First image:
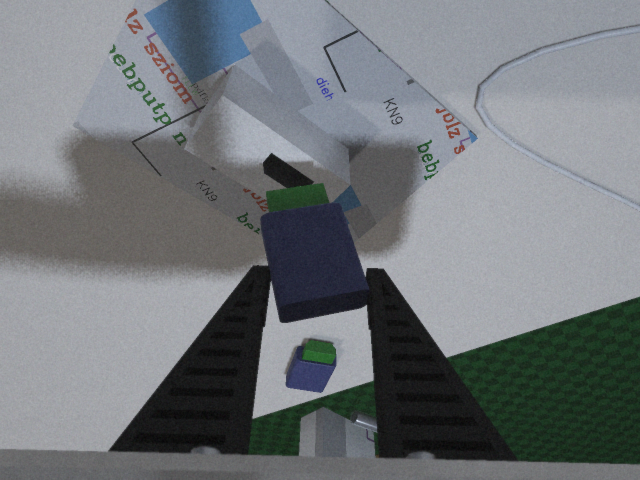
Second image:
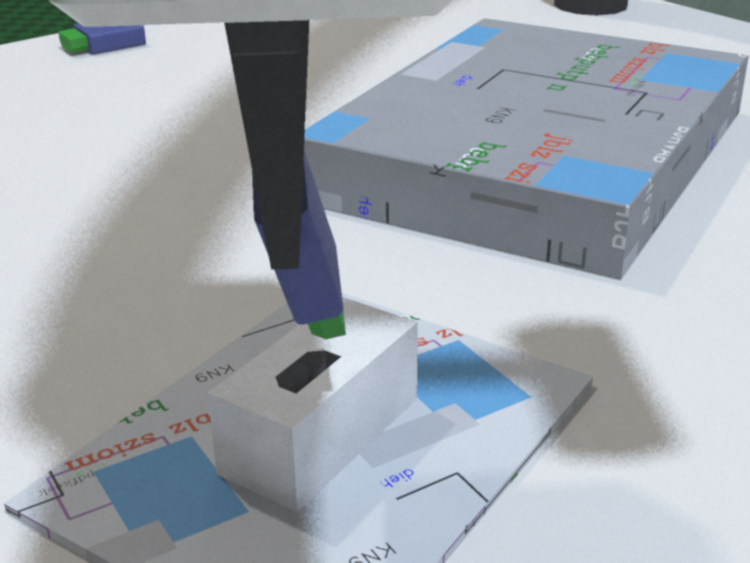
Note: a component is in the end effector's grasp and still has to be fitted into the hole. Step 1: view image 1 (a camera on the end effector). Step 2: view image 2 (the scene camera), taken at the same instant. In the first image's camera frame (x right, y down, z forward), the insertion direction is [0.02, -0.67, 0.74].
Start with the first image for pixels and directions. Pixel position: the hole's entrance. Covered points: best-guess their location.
[286, 175]
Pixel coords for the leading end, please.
[294, 194]
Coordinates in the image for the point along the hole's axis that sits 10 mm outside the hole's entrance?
[283, 192]
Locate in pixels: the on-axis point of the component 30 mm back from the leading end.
[316, 275]
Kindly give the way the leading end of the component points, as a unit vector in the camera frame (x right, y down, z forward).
[-0.23, -0.80, 0.55]
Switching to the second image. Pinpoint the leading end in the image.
[326, 310]
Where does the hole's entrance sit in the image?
[305, 369]
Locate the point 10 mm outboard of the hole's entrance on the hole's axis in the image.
[303, 334]
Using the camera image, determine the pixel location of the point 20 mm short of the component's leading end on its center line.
[303, 249]
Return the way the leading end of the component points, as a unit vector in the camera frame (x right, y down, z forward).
[0.21, 0.68, 0.70]
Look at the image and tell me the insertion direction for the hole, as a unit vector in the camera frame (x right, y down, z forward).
[0.01, 0.87, 0.50]
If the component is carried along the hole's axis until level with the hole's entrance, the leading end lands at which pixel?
[329, 377]
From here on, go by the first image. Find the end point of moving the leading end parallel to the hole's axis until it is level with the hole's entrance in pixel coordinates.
[297, 162]
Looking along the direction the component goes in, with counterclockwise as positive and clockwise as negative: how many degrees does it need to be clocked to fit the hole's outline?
-38°
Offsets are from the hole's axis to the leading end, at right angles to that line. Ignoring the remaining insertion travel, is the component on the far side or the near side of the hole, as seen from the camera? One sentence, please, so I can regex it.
It is on the near side.
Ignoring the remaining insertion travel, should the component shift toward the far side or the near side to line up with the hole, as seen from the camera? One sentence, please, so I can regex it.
It should shift toward the far side.
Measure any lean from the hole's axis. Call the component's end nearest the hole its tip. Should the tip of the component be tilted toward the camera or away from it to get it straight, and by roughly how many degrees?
Away from the camera, 12°
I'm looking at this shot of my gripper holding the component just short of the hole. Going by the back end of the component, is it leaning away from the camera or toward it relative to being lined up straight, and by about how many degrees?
Away from the camera, 12°
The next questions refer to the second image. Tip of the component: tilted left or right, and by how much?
Right by 13°
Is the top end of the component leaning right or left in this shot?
Left.
